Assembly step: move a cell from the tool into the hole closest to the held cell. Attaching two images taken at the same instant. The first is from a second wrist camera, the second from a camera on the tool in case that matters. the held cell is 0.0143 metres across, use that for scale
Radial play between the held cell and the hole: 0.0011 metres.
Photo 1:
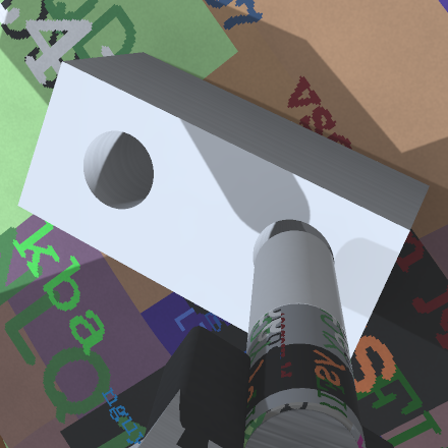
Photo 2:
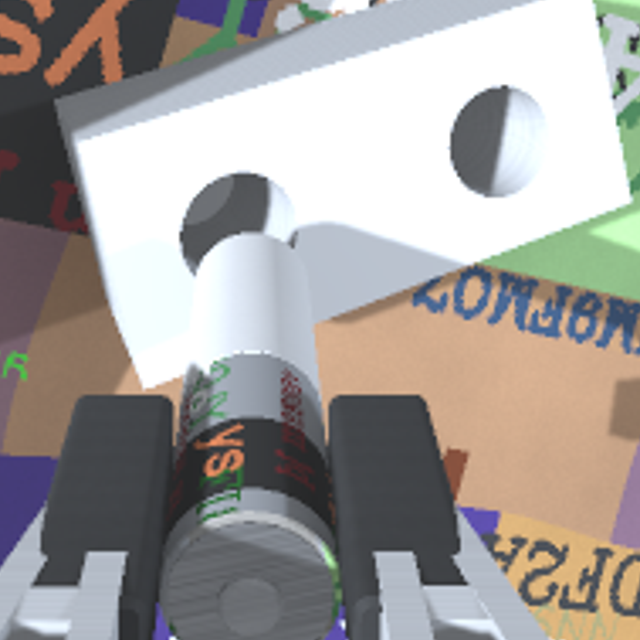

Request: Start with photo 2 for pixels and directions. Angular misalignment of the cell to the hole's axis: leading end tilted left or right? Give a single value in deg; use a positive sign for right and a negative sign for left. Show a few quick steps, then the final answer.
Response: Leading end at (251, 284)
50 mm back along its center line: (250, 597)
If it were straight, that would be at (432, 501)
The difference has a component of 173.1 px left
At about 12.23 px/mm, that's 173.1 / 12.23 = 14.2 mm
Its tail end leans asin(14.2 / 50) = 16° that way, so its leading end points right
Answer: 16
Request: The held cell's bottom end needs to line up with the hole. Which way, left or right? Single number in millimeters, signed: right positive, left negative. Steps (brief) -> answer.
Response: Leading end at (251, 284), hole at (239, 232)
Gap along the axis ≈ 9.3 mm
Pushed straight in, it lands at (232, 261)
Its miss has a component of 7.6 px left
Scale that way ≈ 7.15 px/mm
Offset = 7.6 / 7.15 = 1.1 mm
Answer: 1.1
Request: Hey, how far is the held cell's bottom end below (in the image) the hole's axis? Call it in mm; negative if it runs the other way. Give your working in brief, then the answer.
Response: Leading end at (251, 284), hole at (239, 232)
Gap along the axis ≈ 9.3 mm
Pushed straight in, it lands at (232, 261)
Its miss has a component of 27.7 px toward the bottom of the picture
Scale that way ≈ 7.29 px/mm
Offset = 27.7 / 7.29 = 3.8 mm
Answer: 3.8
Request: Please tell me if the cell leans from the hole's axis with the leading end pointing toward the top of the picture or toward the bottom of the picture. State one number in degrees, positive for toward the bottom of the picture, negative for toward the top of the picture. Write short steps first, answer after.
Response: Leading end at (251, 284)
50 mm back along its center line: (250, 597)
If it were straight, that would be at (432, 501)
The difference has a component of 81.3 px toward the bottom of the picture
At about 12.47 px/mm, that's 81.3 / 12.47 = 6.5 mm
Its tail end leans asin(6.5 / 50) = 7° that way, so its leading end points toward the top of the picture
Answer: -7
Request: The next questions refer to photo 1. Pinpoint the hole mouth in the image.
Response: (292, 260)
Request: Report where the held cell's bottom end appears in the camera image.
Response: (294, 267)
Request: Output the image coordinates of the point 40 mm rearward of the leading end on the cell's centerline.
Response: (299, 406)
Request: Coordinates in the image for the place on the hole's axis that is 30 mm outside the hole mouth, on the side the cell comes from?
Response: (235, 328)
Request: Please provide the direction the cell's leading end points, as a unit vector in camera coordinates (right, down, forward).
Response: [-0.01, -0.19, 0.98]
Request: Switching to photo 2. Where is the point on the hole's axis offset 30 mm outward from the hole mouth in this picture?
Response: (316, 314)
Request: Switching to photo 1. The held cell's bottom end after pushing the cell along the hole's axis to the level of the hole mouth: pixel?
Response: (308, 250)
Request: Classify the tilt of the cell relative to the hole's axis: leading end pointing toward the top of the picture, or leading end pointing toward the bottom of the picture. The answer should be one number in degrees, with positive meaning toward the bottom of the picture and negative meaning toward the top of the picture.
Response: -3
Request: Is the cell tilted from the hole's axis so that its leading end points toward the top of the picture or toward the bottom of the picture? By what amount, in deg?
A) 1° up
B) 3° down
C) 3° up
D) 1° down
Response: C
